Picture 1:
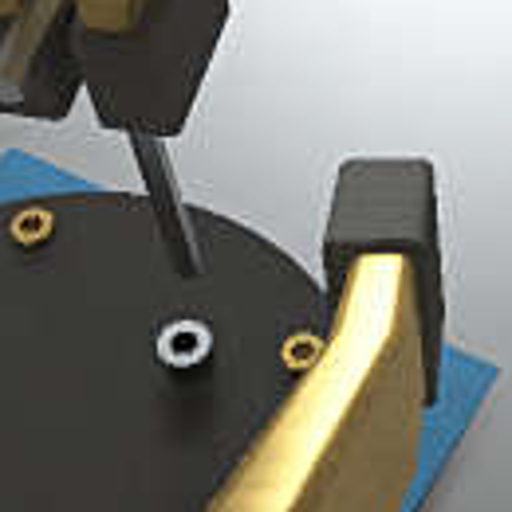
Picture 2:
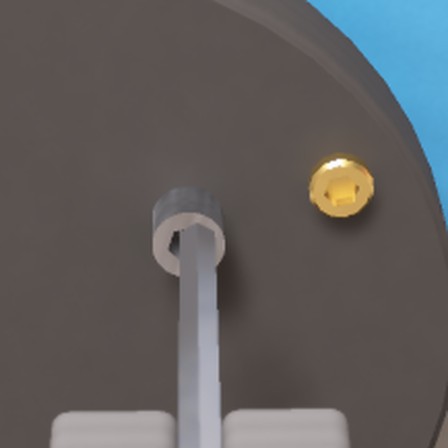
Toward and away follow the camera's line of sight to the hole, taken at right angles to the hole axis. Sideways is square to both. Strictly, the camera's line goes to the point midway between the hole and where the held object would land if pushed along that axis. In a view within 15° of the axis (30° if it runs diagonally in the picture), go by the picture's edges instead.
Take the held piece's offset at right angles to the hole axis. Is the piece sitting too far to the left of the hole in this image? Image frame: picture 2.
No
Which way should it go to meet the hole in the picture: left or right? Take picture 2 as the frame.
Left
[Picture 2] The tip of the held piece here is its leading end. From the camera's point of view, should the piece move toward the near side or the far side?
Toward the far side.
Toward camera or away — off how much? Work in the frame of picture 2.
6 mm toward the camera.
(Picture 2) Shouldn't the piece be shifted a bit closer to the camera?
No
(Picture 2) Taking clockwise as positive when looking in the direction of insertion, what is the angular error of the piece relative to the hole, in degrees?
-17.0°
